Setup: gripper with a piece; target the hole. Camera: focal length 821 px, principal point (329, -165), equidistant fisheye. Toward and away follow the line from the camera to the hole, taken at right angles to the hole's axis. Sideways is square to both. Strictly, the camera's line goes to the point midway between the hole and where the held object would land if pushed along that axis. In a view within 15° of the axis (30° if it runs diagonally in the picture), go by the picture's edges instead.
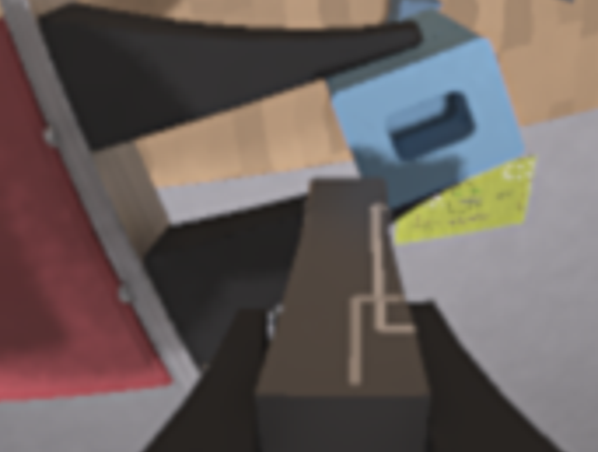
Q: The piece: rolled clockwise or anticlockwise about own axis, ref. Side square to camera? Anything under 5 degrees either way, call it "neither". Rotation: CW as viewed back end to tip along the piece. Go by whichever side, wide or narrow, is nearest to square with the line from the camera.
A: neither

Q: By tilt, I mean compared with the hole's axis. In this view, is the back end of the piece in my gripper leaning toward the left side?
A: Yes

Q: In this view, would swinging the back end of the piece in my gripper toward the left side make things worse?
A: Yes

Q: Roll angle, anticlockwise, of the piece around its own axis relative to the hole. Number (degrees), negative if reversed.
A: -19

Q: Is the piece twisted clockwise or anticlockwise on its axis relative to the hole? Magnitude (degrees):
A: 19 degrees clockwise

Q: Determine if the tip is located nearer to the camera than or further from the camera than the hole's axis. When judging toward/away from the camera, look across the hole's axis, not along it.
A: further

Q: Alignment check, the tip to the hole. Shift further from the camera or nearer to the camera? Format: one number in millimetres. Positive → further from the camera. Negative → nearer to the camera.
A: -2.8

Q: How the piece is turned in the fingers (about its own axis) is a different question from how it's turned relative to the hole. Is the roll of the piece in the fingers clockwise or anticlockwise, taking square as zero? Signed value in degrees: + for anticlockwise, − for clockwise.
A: -2

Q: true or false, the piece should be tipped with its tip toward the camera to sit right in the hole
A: false

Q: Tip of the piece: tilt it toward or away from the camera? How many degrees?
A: Away, 6°
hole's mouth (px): (431, 126)
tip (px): (347, 194)
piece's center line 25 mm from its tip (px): (346, 284)
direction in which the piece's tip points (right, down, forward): [0.03, -0.08, 1.00]
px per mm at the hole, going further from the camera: 5.8
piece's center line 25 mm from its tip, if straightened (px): (367, 258)
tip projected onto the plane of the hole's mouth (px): (345, 186)
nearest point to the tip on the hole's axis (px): (435, 132)
